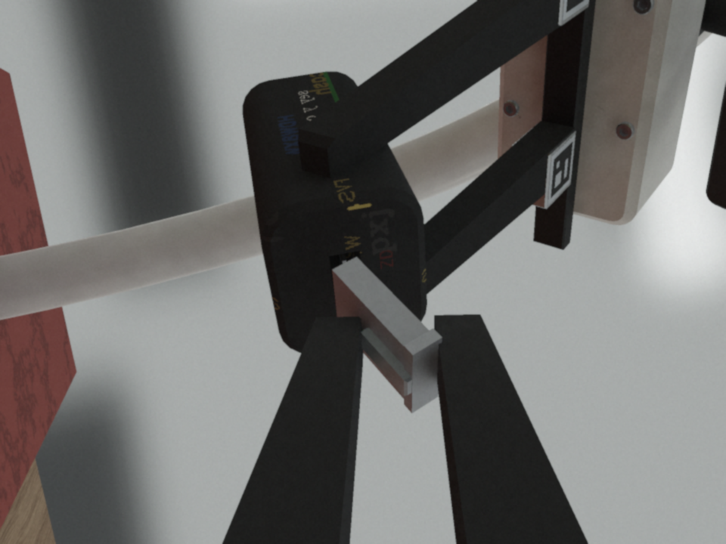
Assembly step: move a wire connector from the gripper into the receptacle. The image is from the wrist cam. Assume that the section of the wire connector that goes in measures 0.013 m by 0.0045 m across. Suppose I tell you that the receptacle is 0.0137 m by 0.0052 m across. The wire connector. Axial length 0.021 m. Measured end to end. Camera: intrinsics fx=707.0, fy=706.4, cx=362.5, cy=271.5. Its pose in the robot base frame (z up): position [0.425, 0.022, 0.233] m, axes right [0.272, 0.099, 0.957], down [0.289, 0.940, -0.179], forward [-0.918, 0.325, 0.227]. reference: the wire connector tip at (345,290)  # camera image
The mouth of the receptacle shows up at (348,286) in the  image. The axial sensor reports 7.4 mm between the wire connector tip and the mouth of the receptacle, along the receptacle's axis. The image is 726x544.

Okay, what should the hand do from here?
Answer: Swing the wire connector's rear end 21.3° left and 14.0° to the near side, pivoting on its tip. Shift the wire connector 0.6 mm right and 5.0 mm to the far side. Then slide it straight in.

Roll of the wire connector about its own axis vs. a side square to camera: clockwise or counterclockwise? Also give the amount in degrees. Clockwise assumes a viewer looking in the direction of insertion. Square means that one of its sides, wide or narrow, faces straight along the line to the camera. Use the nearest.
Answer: 24.1° clockwise

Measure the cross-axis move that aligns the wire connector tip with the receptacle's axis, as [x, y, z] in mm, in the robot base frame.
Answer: [-1.2, 4.6, 1.6]

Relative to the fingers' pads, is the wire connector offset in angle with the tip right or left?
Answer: left

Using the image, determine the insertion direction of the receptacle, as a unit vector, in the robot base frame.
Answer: [-0.95, -0.29, 0.10]

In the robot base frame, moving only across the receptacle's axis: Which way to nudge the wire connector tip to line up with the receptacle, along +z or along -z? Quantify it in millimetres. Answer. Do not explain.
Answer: 1.6 mm +z
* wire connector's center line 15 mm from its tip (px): (402,351)
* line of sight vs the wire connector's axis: 54.7°
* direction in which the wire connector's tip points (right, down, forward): [-0.57, -0.58, 0.58]
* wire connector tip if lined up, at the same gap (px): (356,312)
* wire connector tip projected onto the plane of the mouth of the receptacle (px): (338,264)
